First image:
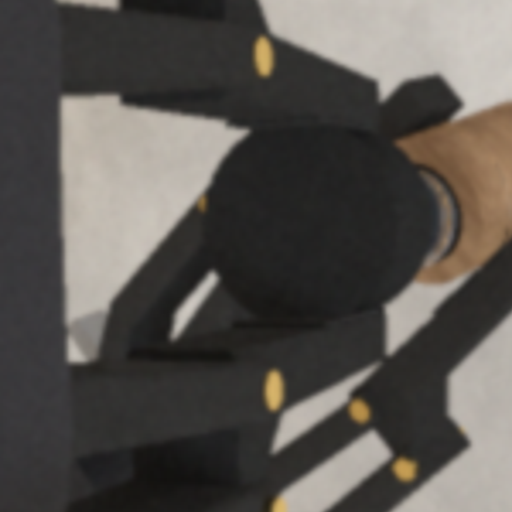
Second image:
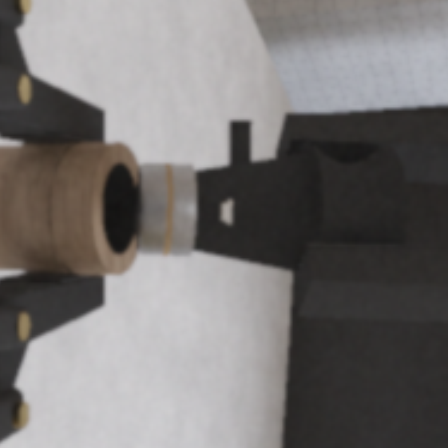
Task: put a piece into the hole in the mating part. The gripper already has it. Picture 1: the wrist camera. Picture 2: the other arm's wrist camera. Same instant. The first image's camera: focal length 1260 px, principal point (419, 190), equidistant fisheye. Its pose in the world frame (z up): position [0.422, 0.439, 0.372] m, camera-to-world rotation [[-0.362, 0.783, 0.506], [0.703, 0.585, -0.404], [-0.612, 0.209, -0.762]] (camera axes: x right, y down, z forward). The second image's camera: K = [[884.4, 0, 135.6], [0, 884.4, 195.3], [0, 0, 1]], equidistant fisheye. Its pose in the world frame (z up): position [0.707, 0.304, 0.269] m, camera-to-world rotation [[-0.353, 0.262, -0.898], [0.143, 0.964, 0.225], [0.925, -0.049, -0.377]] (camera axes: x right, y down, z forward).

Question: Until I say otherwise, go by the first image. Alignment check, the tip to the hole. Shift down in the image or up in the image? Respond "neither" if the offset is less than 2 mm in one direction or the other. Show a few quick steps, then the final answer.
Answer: Tip at (406, 219), hole at (419, 213)
Gap along the axis ≈ 4.0 mm
Pushed straight in, it lands at (419, 213)
Its miss has a component of 0.2 px up in the image
Scale that way ≈ 5.42 px/mm
Offset = 0.2 / 5.42 = 0.0 mm
So: neither
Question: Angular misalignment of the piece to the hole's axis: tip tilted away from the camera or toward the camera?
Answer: away
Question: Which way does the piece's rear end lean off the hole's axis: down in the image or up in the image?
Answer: up
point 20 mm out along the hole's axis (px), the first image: (351, 244)
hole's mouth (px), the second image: (120, 208)
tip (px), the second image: (138, 208)
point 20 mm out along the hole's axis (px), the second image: (212, 209)
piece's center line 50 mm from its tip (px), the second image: (370, 214)
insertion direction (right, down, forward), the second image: [-0.92, 0.00, 0.38]
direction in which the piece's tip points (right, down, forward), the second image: [-1.00, -0.03, -0.05]
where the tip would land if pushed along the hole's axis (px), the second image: (120, 208)
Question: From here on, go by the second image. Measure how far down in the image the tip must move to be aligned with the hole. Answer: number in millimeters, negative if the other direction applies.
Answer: 0.0
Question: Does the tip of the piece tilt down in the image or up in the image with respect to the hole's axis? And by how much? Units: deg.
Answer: up, 1 deg
